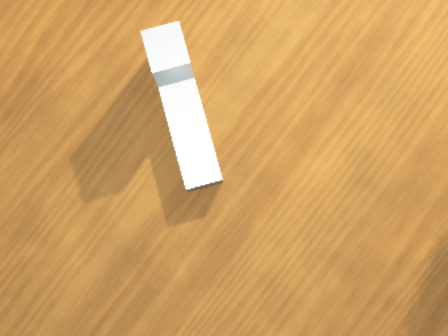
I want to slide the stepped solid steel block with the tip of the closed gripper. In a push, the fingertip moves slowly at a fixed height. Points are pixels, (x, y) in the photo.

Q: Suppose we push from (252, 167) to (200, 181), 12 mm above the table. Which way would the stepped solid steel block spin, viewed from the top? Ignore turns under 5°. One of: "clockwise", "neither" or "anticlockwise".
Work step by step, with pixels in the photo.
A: In the photo, it goes mostly left.
The center of mass is at (179, 93).
The push's line passes below the center of mass.
Pushing left, below the center of mass, turns it clockwise.
Answer: clockwise
